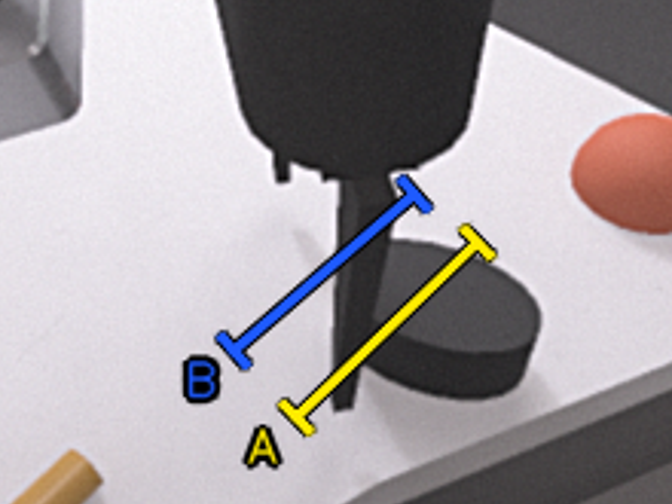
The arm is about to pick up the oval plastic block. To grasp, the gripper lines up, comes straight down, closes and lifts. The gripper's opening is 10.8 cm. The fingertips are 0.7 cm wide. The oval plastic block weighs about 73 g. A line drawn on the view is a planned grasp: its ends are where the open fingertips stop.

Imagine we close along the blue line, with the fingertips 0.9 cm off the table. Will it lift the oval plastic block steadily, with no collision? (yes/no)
no
